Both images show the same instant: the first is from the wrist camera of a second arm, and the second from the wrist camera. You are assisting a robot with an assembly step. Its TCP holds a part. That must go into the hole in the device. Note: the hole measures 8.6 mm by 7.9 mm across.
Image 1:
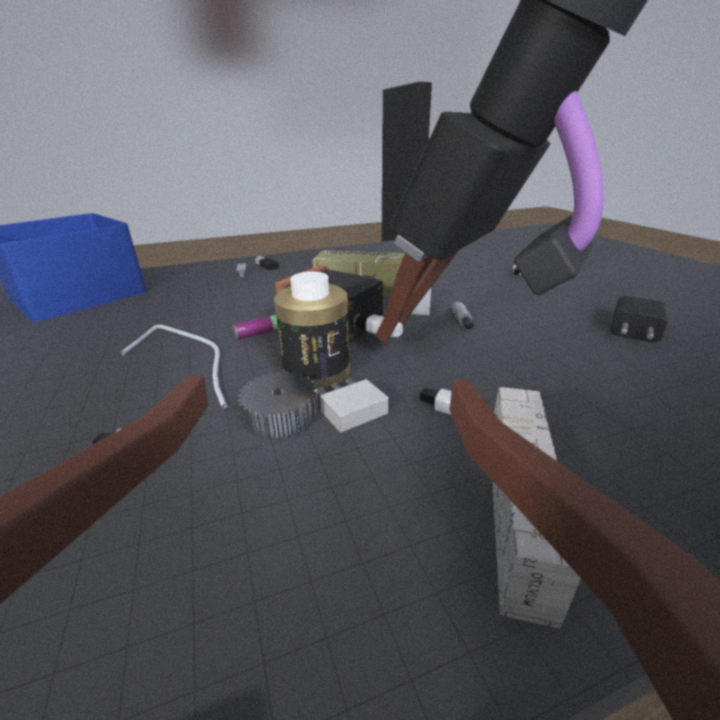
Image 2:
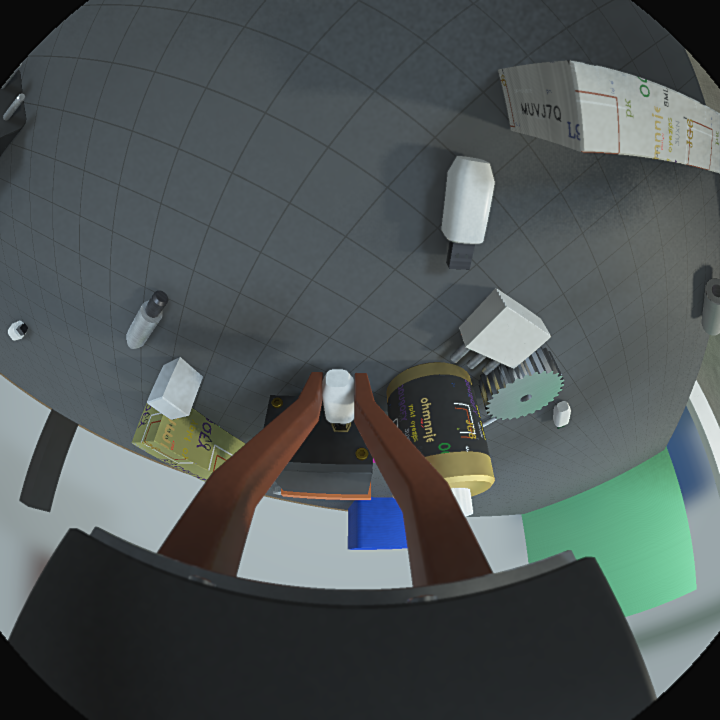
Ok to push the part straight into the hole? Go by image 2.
Yes. It's lined up and straight, so slide it straight in.
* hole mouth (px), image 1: (357, 320)
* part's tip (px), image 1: (358, 320)
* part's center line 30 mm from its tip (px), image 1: (389, 327)
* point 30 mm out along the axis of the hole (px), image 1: (387, 328)
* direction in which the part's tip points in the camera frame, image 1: [-0.83, -0.26, 0.49]
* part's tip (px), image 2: (341, 423)
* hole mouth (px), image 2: (341, 423)
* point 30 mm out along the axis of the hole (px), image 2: (339, 392)
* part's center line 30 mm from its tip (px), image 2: (338, 391)
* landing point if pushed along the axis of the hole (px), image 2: (341, 424)
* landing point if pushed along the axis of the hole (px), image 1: (357, 319)
